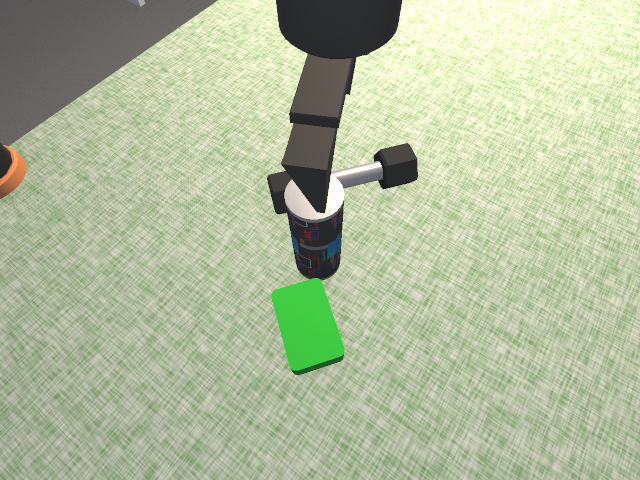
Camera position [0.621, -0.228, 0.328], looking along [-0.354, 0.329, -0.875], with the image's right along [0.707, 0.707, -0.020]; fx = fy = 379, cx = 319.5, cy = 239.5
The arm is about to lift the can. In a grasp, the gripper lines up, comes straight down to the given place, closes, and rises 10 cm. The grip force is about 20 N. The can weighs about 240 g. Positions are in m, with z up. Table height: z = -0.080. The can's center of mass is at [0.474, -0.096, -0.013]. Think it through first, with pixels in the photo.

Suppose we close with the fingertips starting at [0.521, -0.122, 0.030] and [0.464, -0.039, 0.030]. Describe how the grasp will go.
Open fingertips: [332, 258] and [348, 169]
Their height above the table: 0.110 m
Way in: clear.
The fingers overlap it by 0.024 m from their tips.
They meet a corner or a slope.
That's too steep for friction to hold.
Answer: It slips out as the fingers close.
